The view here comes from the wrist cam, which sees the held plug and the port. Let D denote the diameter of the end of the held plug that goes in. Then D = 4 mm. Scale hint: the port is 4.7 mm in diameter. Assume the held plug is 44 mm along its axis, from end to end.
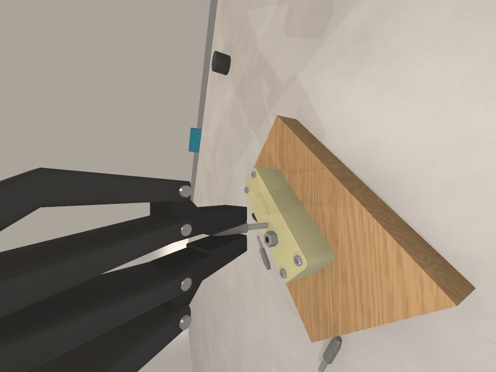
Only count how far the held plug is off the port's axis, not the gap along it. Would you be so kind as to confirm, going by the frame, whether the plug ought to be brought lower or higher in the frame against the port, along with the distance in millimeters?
Lower, 10 mm

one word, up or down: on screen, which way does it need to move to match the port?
down

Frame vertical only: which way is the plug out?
Toward the top

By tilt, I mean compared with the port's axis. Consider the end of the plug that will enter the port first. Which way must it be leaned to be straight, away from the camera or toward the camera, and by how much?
Toward the camera, 4.6°

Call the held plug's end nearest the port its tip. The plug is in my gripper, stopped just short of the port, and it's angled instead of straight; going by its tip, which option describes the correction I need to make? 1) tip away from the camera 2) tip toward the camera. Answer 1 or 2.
2

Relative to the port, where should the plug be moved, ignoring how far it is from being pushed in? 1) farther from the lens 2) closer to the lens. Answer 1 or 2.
1

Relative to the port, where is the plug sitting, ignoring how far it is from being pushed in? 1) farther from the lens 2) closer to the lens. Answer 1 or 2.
2

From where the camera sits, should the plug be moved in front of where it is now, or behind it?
behind
